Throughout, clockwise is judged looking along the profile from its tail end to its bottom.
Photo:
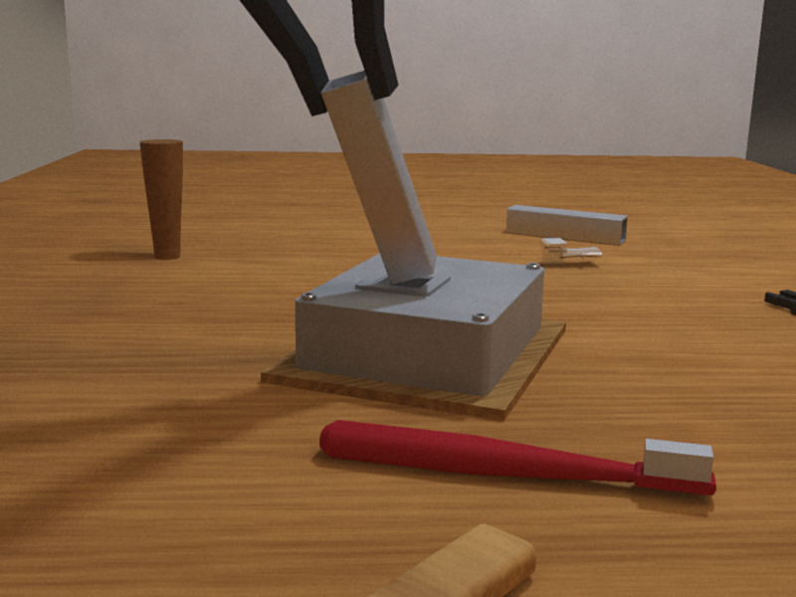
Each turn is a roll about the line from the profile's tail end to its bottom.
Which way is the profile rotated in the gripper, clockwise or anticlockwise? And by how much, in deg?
Anticlockwise, 8 degrees
